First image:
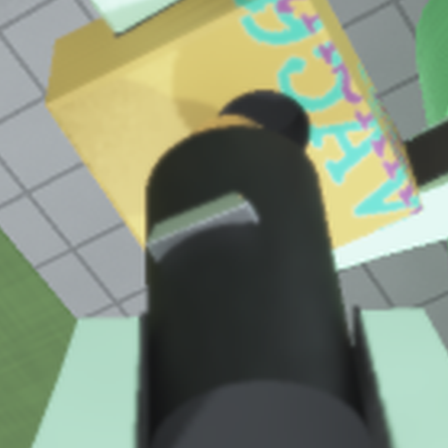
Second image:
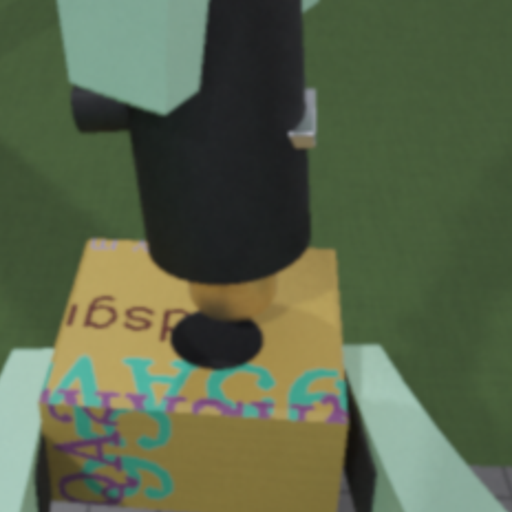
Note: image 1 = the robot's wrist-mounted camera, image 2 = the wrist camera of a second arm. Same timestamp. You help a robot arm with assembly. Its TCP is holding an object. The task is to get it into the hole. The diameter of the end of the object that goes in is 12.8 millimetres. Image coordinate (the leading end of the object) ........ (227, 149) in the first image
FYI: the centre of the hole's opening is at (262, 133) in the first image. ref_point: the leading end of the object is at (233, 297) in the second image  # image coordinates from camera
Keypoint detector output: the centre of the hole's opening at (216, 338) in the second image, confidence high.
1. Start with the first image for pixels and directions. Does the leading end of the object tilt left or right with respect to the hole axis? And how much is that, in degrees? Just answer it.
0 degrees
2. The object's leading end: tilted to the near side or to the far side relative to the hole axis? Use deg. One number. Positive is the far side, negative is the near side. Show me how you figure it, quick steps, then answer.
If it were straight, the object would be seen about 31° from end-on
It's seen about 37° from end-on
Its back end leans 37 - 31 = 6° to the far side, so its leading end points to the near side
Final answer: -6
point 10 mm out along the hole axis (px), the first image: (267, 170)
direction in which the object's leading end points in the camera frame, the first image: [0.00, -0.59, 0.81]
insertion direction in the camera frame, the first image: [0.02, -0.51, 0.86]
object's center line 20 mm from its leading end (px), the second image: (222, 176)
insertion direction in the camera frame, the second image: [0.05, 0.82, 0.57]
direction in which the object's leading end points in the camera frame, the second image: [0.14, 0.84, 0.53]
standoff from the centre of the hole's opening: 4.3 mm
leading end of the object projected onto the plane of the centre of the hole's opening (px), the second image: (233, 319)
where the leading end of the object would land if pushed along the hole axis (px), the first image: (226, 133)
